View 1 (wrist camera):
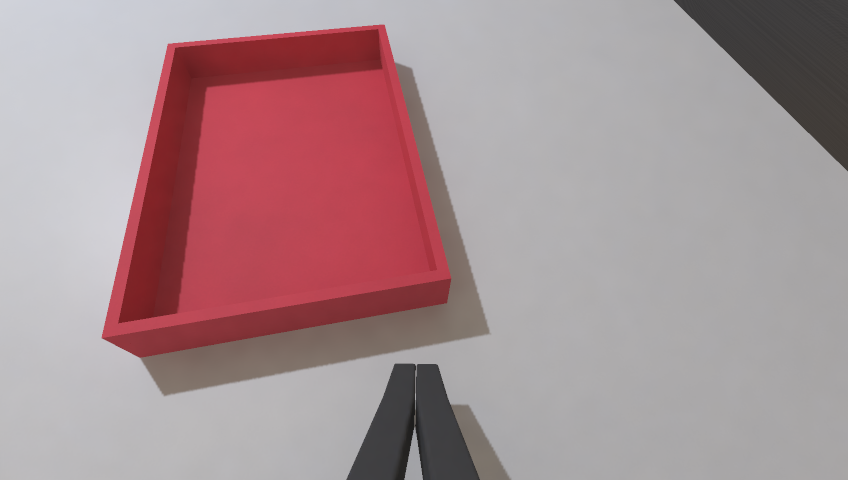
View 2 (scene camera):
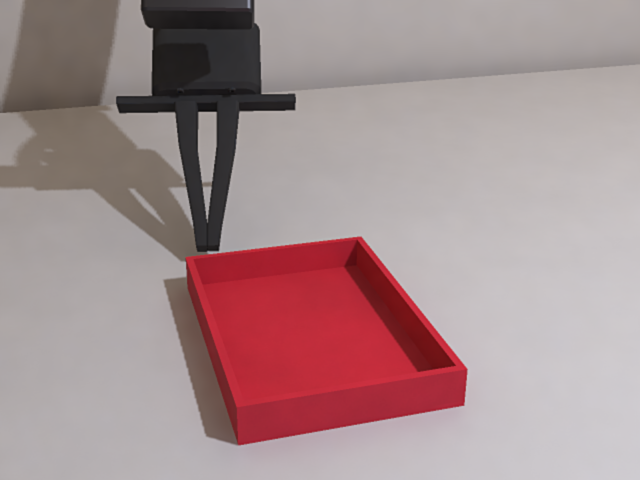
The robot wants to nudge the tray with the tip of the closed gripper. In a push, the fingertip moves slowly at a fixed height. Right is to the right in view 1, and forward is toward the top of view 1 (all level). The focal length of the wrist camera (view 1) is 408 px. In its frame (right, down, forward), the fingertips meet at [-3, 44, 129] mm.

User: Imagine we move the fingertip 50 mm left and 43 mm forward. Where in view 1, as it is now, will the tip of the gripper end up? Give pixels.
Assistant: [281, 259]

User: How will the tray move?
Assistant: It slides, and turns clockwise by about 10° (seen from above).

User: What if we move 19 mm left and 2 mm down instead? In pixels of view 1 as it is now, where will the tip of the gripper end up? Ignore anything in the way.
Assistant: [357, 381]

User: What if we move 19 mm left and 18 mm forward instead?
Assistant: [361, 324]
